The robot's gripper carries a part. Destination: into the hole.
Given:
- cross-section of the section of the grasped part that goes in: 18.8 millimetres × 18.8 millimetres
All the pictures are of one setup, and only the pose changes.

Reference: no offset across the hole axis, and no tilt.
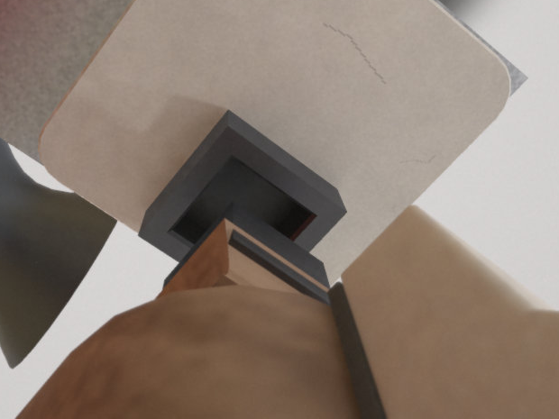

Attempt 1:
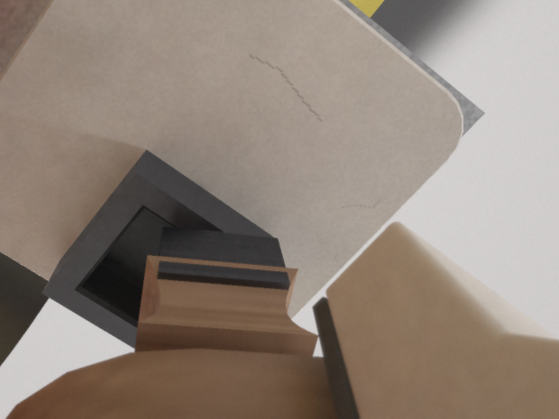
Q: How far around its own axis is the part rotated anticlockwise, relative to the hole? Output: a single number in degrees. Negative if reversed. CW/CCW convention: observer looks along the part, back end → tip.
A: 28
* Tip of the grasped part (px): (212, 276)

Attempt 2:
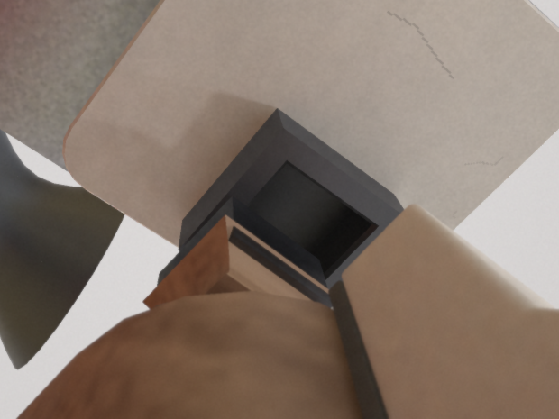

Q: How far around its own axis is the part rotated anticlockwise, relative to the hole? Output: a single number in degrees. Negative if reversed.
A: -3
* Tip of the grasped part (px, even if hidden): (238, 262)
